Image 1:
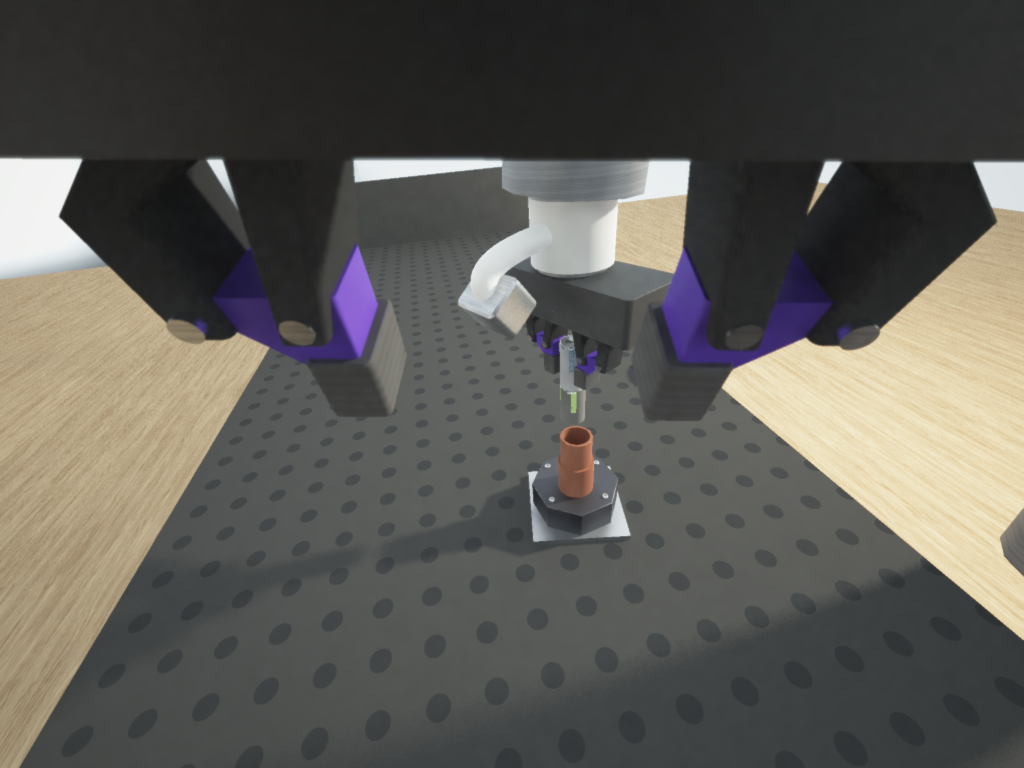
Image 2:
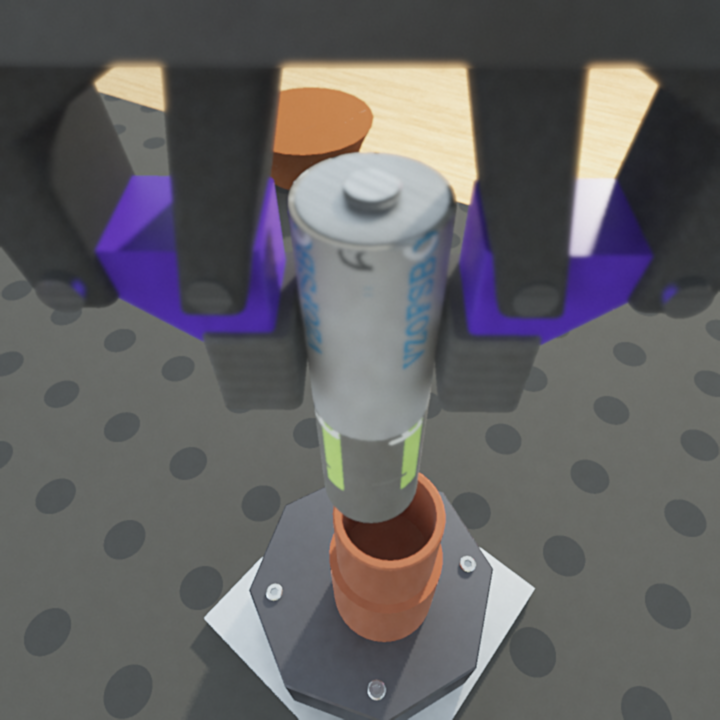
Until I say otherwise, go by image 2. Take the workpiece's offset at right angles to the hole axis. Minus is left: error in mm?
-4 mm
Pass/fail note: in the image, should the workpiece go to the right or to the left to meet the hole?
To the right
